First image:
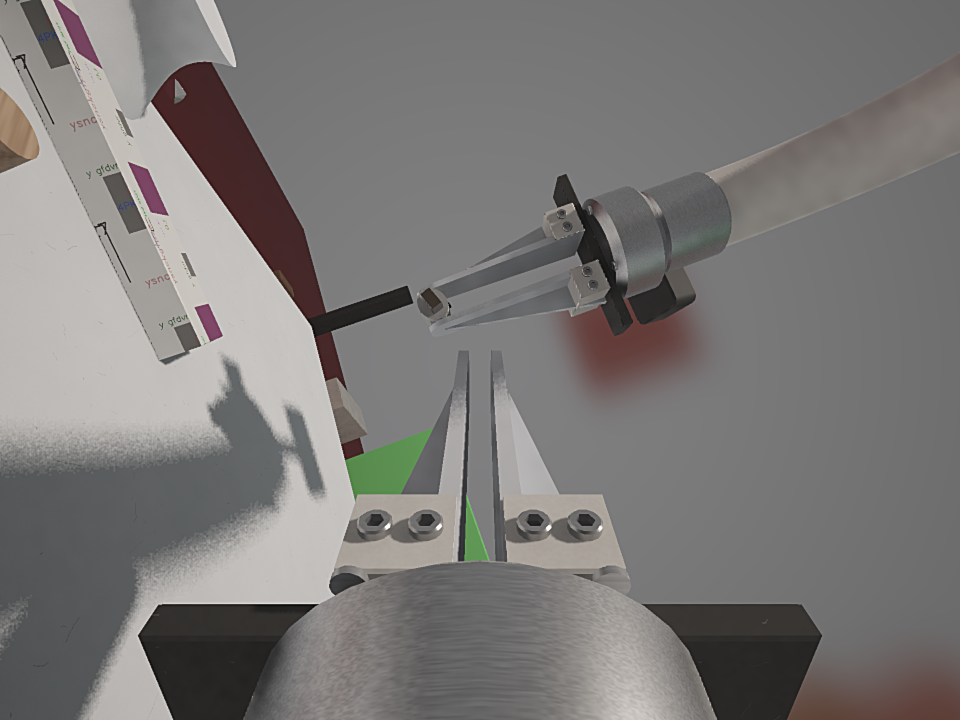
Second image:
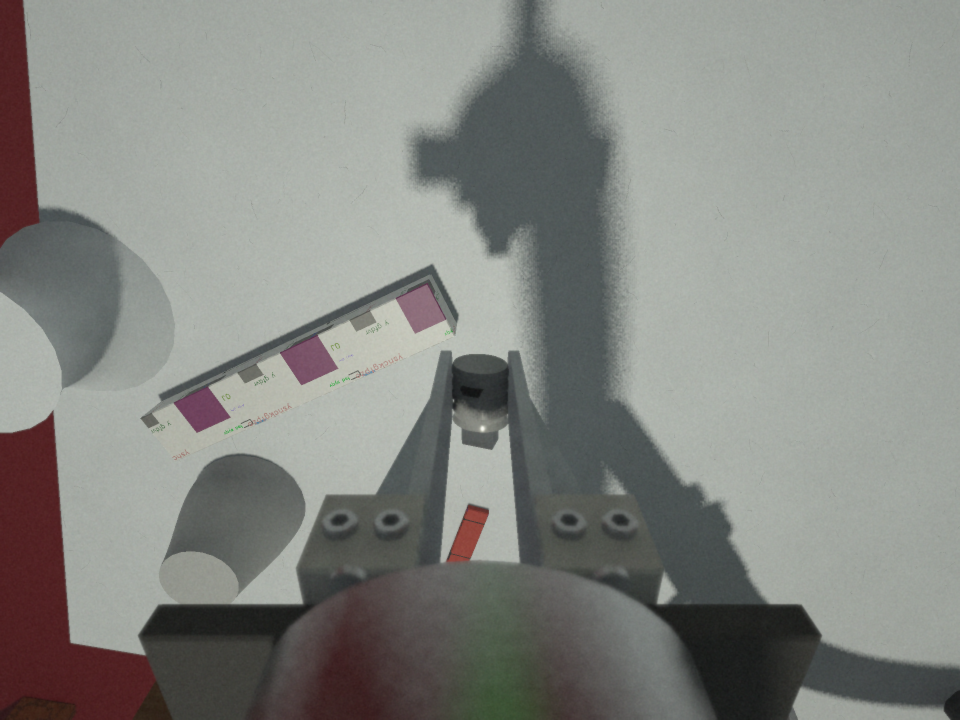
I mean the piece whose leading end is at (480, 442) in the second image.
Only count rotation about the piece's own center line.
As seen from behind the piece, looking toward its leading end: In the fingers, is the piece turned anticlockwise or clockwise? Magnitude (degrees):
19 degrees clockwise
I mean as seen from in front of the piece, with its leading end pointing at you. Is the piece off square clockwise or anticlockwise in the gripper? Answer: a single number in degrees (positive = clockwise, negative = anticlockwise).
-19
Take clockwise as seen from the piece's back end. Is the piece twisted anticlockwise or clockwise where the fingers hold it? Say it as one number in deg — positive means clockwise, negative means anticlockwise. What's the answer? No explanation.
19
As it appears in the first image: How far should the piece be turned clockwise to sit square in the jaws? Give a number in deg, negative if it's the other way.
19
